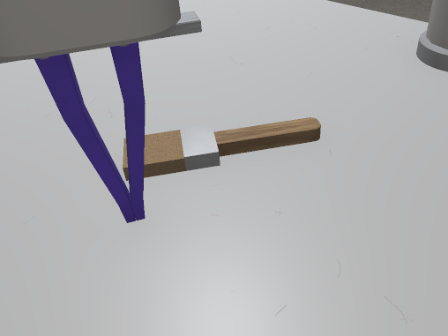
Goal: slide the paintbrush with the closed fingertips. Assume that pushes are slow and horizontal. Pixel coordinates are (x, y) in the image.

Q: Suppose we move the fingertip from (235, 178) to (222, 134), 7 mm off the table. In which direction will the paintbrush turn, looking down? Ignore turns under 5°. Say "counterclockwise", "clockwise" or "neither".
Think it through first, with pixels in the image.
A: In the image, it goes mostly up.
The center of mass is at (209, 145).
The push's line passes right of the center of mass.
Pushing up, right of the center of mass, turns it counterclockwise.
Answer: counterclockwise
